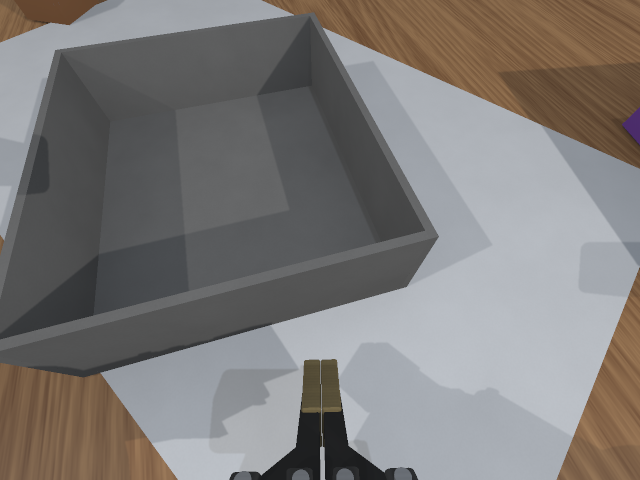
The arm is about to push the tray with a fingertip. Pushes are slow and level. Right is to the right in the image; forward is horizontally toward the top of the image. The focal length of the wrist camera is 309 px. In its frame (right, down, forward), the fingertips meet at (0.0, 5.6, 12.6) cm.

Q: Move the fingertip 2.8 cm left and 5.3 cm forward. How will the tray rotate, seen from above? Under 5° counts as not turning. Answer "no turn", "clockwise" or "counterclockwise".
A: no turn

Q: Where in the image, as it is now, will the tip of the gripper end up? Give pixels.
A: (263, 261)

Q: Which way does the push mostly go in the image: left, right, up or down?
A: up

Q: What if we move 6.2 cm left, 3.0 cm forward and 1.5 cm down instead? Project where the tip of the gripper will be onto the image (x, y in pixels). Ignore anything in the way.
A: (195, 315)

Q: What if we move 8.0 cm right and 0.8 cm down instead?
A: (507, 379)
